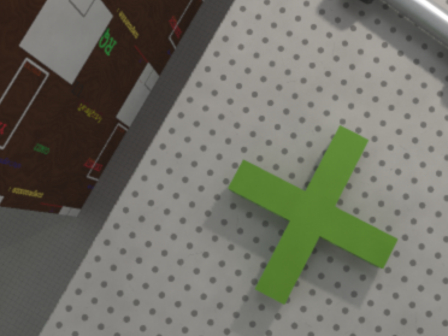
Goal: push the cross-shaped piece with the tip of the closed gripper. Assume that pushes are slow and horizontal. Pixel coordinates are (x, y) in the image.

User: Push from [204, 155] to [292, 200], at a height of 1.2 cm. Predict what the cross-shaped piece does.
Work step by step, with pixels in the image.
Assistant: In the image, it goes mostly right.
The center of mass is at [311, 214].
The push's line passes through the center of mass.
Pushing right, through the center of mass, slides it with almost no turn.
Answer: It slides along with almost no turn.
